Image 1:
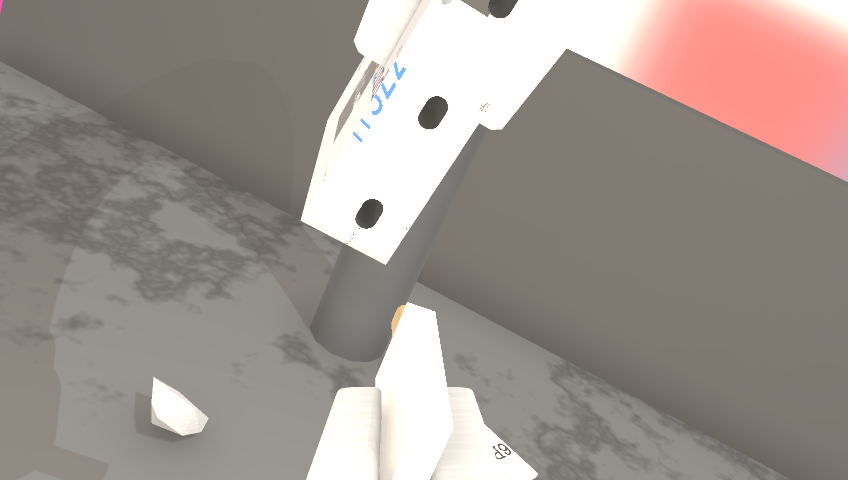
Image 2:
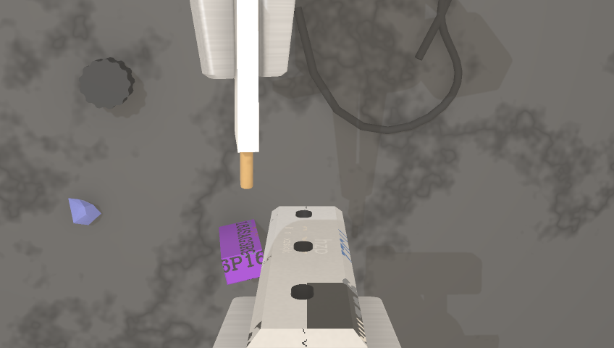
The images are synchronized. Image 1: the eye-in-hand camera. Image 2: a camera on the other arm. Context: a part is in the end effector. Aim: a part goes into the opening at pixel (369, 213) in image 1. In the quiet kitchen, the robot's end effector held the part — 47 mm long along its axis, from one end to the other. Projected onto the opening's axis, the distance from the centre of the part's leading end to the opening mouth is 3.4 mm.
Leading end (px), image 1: (402, 317)
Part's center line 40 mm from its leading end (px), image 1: (413, 438)
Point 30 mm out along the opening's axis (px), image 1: (360, 302)
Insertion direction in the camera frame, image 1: [-0.02, -0.44, 0.90]
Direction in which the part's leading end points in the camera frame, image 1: [-0.06, -0.32, 0.95]
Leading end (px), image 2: (246, 184)
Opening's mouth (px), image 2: (303, 214)
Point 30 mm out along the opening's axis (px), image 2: (303, 83)
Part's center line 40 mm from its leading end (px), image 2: (245, 22)
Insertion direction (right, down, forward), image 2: [0.00, 0.97, 0.24]
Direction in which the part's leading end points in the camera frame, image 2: [-0.03, 0.93, 0.37]
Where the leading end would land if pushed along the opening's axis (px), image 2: (246, 198)
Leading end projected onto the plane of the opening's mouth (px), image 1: (402, 307)

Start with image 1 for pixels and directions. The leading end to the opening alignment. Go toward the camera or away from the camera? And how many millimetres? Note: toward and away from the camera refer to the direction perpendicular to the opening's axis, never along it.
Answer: Toward, 18.5 mm

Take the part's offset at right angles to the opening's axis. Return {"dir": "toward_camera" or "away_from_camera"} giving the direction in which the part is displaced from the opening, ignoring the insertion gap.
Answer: {"dir": "away_from_camera"}

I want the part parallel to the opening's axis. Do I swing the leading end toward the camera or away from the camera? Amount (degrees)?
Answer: Toward, 8°

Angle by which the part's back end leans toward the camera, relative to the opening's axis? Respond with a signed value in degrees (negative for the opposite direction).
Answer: 8

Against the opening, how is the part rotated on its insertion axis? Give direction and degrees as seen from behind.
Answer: Anticlockwise 9°

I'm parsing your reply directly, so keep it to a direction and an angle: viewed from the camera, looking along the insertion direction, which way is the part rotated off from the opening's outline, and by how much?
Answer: counterclockwise 9°

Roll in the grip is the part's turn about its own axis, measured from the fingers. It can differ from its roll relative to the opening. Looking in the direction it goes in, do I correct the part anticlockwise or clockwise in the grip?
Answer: anticlockwise

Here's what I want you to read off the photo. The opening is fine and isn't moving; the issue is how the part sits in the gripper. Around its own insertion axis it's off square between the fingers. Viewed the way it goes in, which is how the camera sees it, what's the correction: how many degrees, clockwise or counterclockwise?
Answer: 21 degrees counterclockwise

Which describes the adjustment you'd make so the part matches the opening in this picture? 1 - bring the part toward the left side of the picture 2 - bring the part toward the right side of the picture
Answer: 1

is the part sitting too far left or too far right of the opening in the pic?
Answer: too far right

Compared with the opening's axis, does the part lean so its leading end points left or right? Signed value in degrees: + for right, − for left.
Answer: -2

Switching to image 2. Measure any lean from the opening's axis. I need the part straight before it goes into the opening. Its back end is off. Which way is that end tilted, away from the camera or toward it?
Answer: Toward the camera.

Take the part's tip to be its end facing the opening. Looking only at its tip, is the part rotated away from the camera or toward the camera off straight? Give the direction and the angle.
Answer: Away from the camera, 8°
